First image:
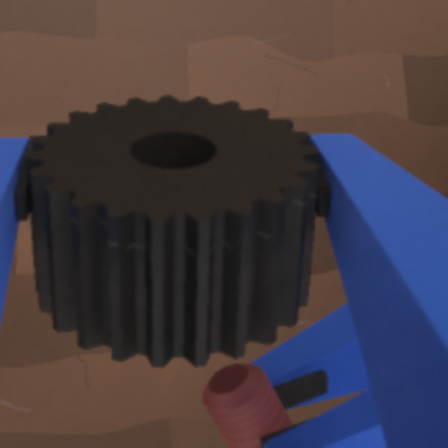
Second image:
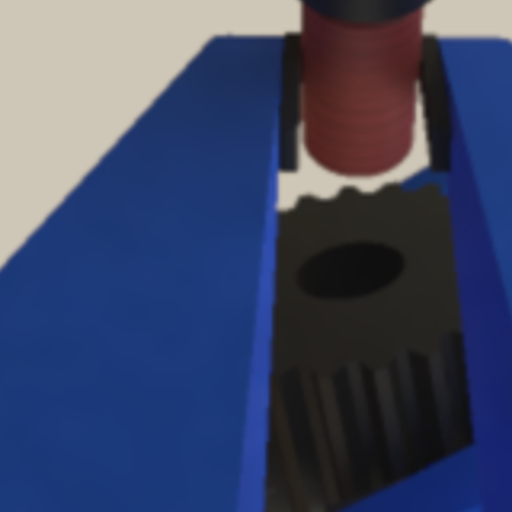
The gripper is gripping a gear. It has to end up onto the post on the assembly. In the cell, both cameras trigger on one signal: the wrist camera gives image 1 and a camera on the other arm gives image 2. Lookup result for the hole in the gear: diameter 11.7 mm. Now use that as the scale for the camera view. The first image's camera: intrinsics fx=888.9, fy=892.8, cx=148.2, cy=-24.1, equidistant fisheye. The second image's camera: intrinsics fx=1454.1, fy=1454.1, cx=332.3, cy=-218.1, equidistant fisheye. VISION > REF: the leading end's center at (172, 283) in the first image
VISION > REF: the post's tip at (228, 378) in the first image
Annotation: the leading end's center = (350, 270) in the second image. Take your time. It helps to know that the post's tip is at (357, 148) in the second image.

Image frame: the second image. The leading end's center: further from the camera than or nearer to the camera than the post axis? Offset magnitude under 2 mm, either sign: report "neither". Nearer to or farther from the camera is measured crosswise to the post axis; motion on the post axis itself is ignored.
neither
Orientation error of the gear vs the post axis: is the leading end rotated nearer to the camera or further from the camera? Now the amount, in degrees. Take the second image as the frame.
further, 23 degrees
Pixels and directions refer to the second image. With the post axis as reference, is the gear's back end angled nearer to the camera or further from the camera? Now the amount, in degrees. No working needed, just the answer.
nearer, 23 degrees
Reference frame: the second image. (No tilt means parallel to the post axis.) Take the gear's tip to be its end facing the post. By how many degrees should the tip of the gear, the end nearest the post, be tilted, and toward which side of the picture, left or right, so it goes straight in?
11° to the right
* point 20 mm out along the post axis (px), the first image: (173, 283)
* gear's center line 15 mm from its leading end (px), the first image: (173, 192)
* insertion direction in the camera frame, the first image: [0.43, 0.88, 0.20]
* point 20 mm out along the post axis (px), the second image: (352, 270)
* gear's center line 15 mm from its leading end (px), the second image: (372, 382)
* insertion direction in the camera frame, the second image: [0.01, -0.82, -0.57]
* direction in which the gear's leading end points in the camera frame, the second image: [-0.17, -0.97, -0.20]
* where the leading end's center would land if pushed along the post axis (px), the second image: (354, 148)
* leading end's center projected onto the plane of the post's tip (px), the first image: (227, 378)
